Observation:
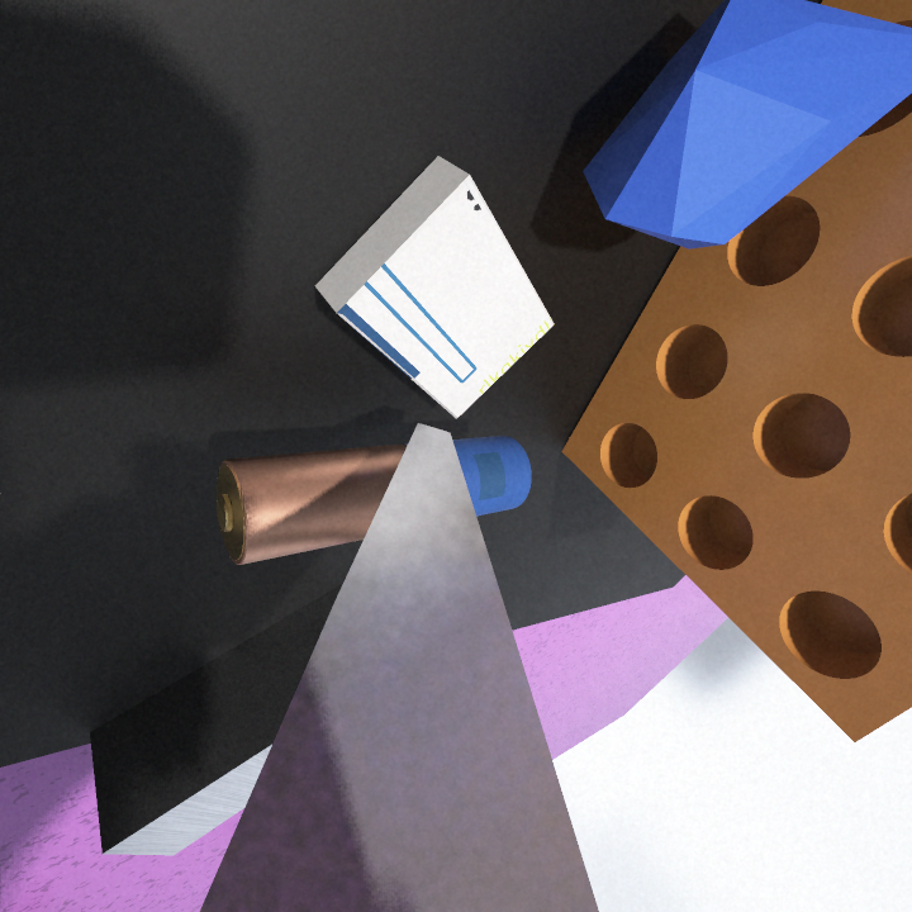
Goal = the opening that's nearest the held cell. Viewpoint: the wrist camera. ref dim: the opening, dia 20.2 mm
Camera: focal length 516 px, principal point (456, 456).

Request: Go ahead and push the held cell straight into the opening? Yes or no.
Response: Yes. It's lined up and straight, so slide it straight in.
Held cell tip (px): (505, 472)
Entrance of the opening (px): (627, 455)
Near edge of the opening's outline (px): (657, 451)
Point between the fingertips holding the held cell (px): (416, 470)
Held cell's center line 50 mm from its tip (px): (313, 500)
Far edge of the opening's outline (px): (600, 459)
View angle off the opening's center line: 34°
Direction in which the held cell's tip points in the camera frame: [0.79, -0.09, 0.61]
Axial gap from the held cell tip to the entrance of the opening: 52 mm
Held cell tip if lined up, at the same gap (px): (505, 471)
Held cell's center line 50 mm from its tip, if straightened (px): (312, 498)
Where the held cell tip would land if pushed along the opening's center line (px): (628, 455)
